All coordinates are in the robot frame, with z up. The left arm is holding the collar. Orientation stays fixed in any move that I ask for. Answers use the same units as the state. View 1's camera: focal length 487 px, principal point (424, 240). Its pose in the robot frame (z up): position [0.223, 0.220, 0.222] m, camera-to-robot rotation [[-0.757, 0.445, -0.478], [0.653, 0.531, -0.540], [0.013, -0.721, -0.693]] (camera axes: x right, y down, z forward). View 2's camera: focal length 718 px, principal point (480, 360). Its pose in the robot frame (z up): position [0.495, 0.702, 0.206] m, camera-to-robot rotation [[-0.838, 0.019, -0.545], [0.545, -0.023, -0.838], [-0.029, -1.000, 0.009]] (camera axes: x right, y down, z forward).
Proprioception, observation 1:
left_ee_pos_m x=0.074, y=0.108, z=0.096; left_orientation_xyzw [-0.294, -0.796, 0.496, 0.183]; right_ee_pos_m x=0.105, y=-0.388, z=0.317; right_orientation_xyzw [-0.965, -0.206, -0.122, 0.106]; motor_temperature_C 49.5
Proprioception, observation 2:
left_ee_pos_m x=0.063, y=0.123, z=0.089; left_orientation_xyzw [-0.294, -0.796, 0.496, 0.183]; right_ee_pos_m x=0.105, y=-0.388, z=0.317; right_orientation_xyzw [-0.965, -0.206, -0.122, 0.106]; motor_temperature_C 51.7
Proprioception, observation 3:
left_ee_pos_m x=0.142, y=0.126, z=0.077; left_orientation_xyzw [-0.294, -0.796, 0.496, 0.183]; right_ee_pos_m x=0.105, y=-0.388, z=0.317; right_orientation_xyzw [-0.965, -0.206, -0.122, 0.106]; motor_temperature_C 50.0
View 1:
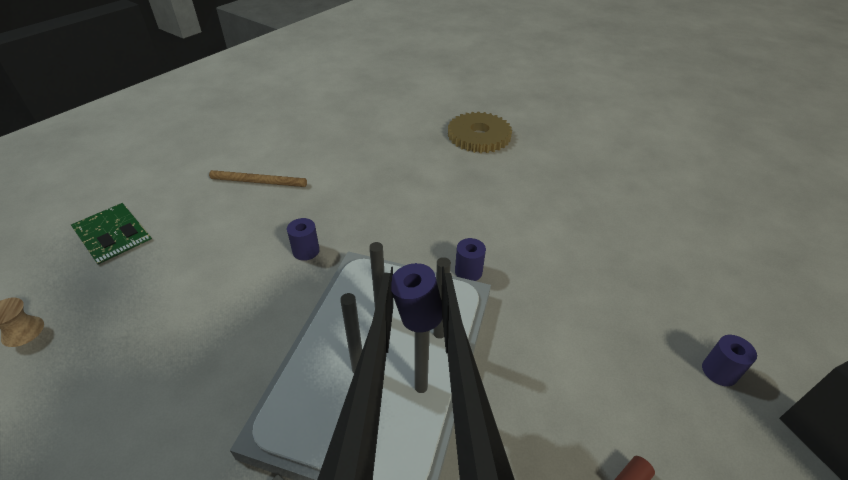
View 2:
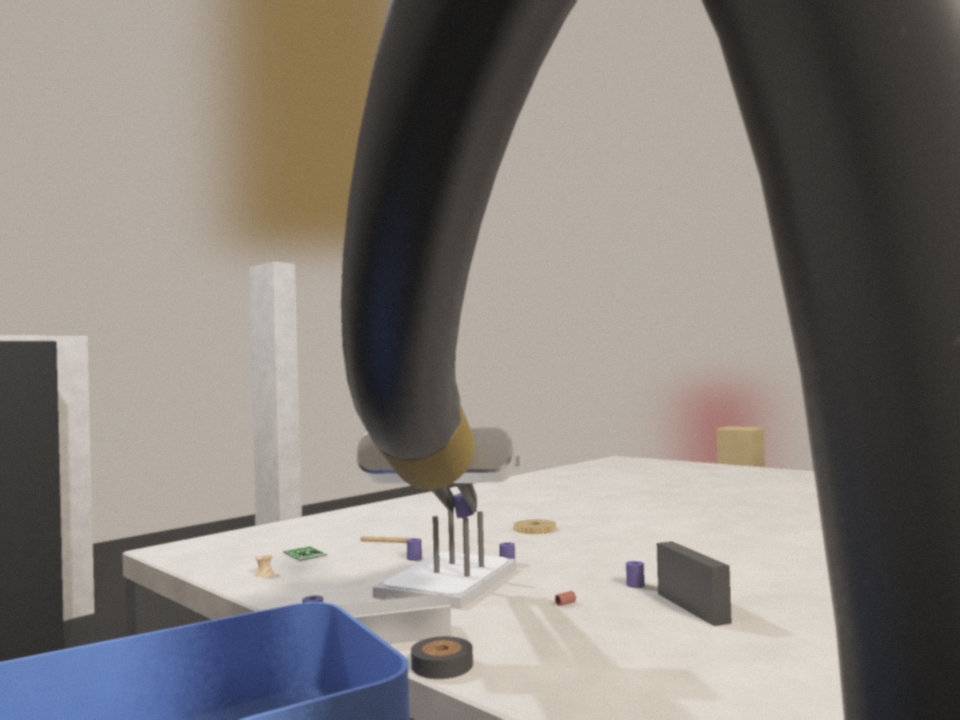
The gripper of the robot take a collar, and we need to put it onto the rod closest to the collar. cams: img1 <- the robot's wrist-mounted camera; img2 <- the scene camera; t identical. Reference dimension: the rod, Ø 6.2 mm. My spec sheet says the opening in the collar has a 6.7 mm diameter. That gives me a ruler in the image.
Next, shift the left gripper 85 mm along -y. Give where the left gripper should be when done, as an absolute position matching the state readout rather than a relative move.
x=0.142, y=0.041, z=0.077
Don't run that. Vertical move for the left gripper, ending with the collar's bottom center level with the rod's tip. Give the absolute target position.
x=0.142, y=0.126, z=0.075
